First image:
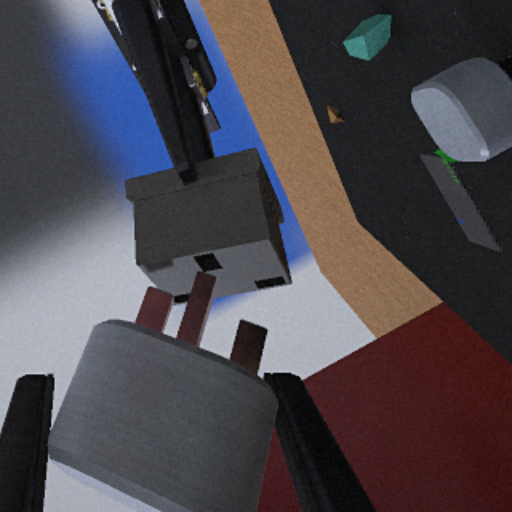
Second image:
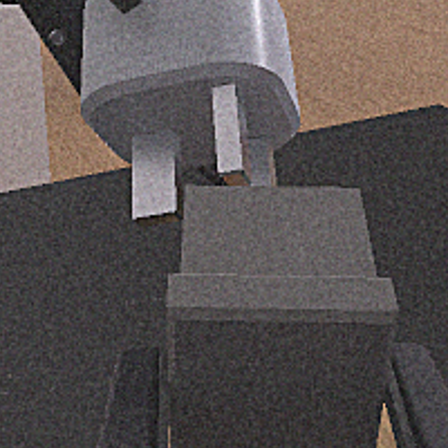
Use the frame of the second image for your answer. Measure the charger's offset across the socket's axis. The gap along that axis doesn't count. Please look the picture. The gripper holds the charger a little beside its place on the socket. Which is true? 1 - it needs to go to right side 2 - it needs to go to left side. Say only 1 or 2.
1

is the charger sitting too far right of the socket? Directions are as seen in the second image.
no

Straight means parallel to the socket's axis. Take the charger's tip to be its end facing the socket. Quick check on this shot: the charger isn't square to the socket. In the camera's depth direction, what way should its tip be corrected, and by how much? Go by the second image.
Toward the camera, 23°

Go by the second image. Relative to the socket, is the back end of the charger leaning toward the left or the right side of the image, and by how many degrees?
Toward the left side, 4 degrees

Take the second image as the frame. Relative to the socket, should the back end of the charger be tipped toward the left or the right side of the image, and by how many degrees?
Toward the right side, 4 degrees

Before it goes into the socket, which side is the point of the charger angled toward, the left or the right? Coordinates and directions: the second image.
It's angled toward the right.
